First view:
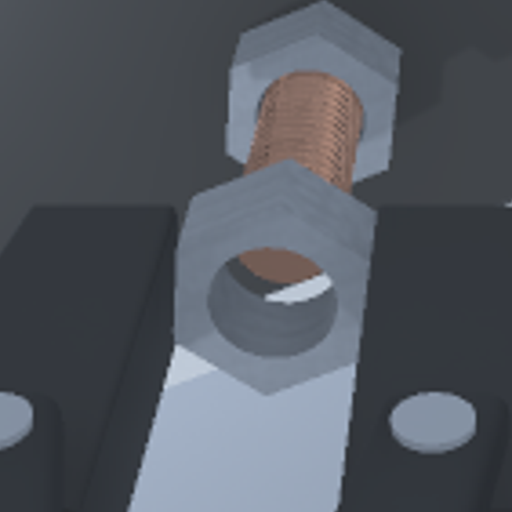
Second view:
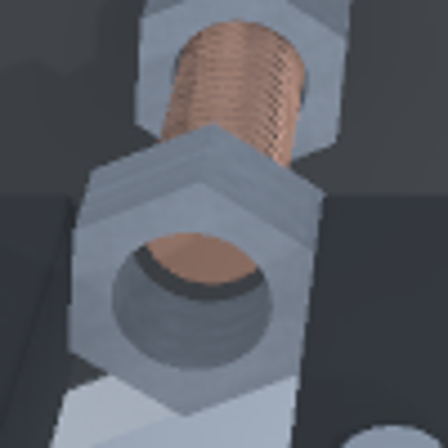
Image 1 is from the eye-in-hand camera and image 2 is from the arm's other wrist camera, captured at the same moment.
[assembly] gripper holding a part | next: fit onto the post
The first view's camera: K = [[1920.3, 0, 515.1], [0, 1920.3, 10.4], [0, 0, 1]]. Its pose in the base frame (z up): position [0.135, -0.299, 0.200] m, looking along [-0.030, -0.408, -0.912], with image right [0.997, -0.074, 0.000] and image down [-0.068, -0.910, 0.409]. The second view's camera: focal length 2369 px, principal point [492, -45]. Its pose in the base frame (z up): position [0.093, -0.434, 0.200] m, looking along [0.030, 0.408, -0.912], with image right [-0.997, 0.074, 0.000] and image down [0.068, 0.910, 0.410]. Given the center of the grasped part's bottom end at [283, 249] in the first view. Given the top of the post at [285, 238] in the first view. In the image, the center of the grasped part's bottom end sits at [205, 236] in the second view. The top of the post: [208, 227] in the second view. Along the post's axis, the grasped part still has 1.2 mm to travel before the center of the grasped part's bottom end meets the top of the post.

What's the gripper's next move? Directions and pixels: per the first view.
It's lined up and straight, so push it straight on.
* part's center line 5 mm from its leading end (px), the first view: [275, 288]
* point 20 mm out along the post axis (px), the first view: [249, 410]
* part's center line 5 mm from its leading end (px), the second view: [195, 284]
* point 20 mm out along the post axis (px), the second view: [163, 439]
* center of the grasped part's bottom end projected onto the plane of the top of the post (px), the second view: [208, 225]
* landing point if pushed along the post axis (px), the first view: [285, 240]
